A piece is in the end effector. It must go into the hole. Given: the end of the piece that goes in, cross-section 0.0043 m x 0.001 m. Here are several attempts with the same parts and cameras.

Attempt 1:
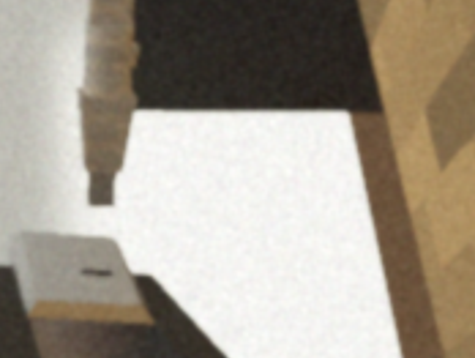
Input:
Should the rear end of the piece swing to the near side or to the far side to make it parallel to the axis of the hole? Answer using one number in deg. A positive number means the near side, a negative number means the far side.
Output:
0

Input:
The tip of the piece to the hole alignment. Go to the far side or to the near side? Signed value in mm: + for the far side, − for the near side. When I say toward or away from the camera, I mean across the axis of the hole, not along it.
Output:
0.0

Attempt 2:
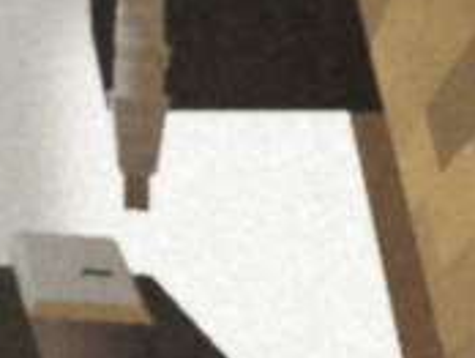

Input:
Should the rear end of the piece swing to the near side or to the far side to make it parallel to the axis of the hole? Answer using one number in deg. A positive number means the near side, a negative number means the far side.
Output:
5

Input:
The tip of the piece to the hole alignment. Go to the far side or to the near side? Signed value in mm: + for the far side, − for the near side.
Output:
-1.4

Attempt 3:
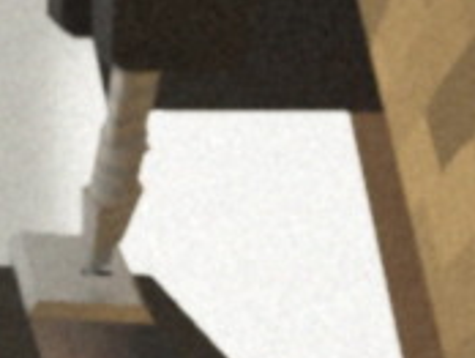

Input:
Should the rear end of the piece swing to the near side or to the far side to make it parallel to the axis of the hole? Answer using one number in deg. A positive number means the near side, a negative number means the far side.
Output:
-26

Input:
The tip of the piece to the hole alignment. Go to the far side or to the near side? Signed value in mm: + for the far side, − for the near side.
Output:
2.4

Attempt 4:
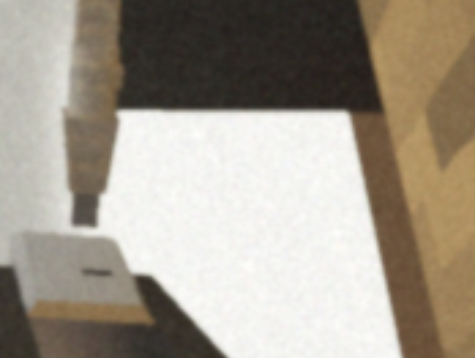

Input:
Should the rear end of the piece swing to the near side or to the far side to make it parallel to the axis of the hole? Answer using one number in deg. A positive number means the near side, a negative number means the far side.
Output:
0

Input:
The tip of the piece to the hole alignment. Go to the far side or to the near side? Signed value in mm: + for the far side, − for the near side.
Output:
0.5

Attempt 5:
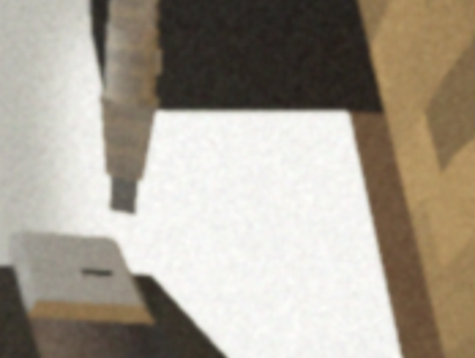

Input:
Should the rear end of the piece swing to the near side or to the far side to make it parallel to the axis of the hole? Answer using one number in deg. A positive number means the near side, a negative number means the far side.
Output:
0

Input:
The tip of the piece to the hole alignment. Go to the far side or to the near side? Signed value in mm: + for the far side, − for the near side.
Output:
1.3

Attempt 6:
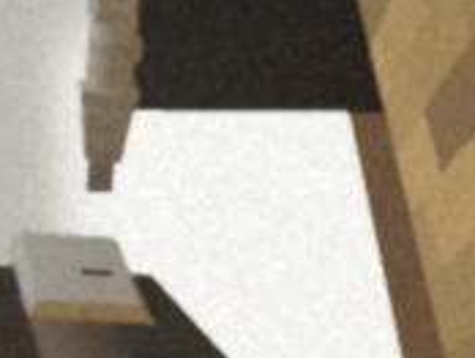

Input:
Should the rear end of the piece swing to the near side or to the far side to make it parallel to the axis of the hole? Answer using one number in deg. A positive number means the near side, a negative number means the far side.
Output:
-7

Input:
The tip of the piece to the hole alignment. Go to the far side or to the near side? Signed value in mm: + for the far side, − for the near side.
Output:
-1.6

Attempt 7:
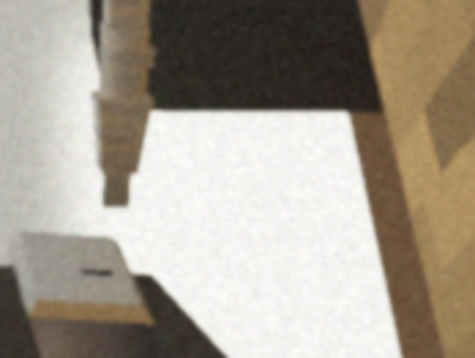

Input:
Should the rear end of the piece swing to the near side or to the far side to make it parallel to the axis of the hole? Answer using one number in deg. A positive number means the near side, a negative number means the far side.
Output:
-1

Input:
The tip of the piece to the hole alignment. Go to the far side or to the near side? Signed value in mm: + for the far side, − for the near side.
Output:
-0.5

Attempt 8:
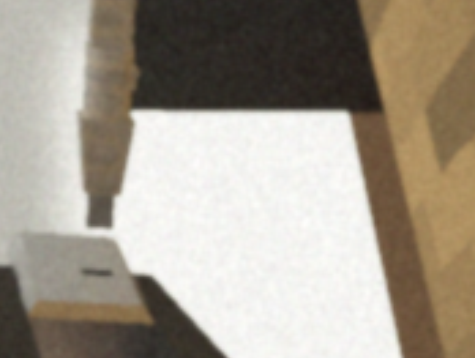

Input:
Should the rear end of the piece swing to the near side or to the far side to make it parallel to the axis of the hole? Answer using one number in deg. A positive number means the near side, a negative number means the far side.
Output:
0

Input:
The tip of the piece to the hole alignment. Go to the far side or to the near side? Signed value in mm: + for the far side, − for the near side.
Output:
0.0
